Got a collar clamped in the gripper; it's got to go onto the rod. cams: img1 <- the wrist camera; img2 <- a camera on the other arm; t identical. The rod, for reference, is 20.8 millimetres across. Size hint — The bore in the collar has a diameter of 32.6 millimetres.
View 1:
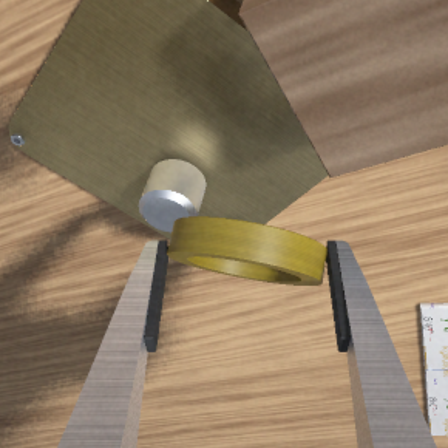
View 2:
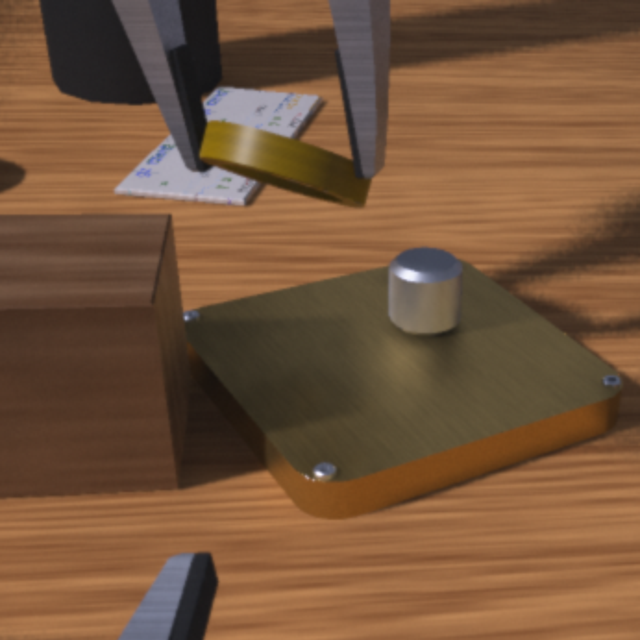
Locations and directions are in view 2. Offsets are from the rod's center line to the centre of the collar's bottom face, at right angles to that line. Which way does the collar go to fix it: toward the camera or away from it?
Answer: Away from the camera, 4 mm.

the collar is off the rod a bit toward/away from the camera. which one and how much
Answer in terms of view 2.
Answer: toward, 4 mm

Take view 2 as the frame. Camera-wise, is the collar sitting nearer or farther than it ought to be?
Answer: nearer

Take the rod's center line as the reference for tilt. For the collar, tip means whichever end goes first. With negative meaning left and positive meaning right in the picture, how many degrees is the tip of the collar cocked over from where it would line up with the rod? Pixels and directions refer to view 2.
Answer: -16.0°

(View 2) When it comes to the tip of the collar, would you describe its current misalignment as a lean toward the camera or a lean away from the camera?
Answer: Toward

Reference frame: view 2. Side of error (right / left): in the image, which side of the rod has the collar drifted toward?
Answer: Left
